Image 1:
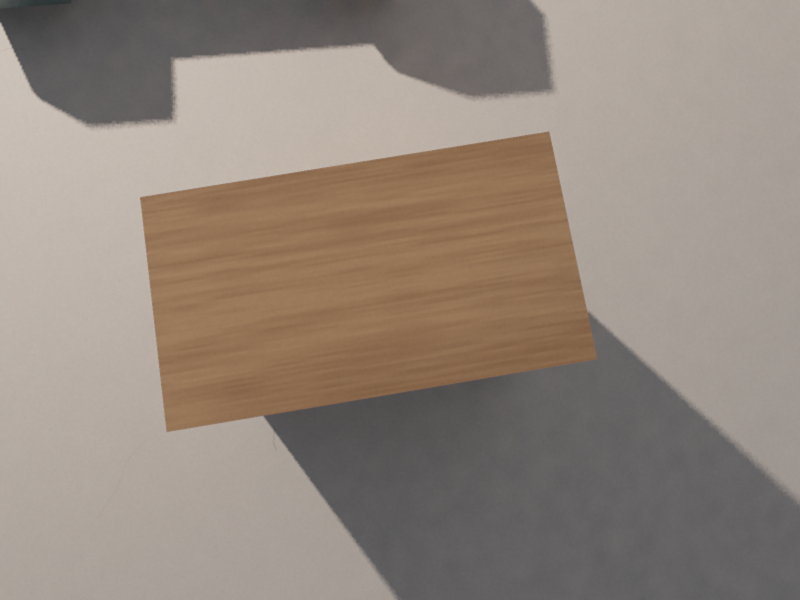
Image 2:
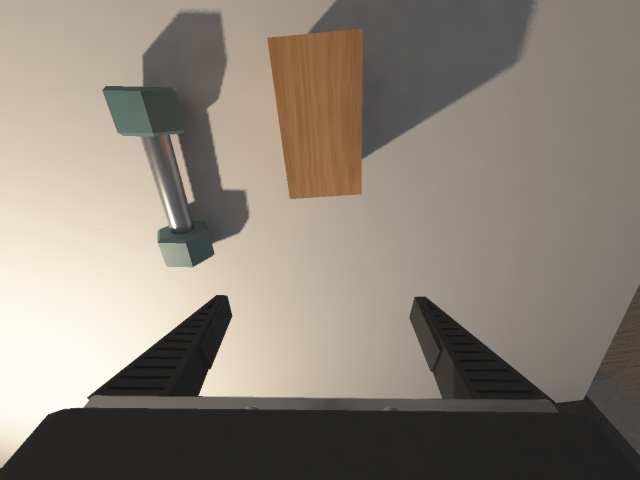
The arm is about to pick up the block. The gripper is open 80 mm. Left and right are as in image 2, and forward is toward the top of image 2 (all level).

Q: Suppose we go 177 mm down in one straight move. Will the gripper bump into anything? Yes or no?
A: Yes
